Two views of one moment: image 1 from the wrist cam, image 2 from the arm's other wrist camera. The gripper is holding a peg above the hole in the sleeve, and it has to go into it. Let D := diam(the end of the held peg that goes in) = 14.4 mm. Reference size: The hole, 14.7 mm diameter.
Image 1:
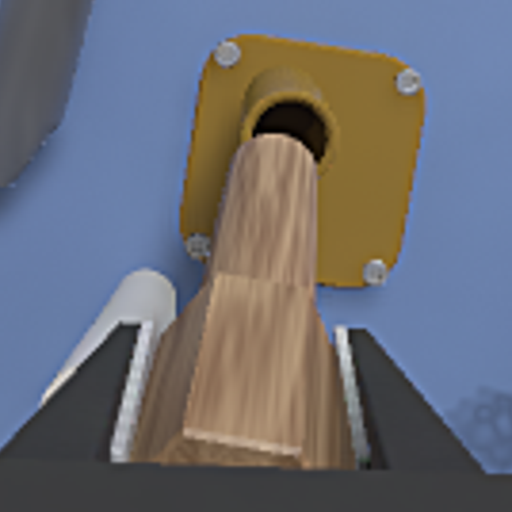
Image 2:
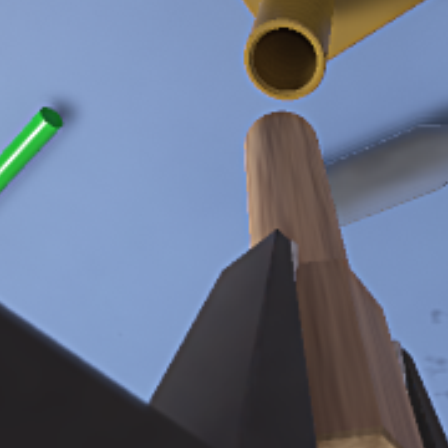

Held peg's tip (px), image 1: (273, 175)
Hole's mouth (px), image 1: (289, 139)
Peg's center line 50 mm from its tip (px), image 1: (252, 333)
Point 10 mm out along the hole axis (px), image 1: (291, 149)
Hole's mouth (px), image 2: (284, 62)
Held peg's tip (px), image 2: (281, 146)
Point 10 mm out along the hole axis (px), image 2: (280, 80)
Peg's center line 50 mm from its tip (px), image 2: (305, 300)
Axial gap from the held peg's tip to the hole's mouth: 33.8 mm
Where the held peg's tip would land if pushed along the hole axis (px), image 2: (296, 74)
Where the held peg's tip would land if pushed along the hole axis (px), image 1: (270, 139)

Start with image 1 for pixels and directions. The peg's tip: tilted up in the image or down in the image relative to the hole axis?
Up

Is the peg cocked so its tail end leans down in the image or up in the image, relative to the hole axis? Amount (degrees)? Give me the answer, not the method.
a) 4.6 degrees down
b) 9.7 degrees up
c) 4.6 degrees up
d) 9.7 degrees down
d

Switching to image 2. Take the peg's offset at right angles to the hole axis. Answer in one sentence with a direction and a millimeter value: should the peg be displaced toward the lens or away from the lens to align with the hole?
It should be displaced 2.1 mm toward the lens.

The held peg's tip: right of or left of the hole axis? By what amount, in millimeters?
Right, 3.1 mm

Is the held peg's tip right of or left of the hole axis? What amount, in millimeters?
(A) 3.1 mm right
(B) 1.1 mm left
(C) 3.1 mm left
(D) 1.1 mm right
A
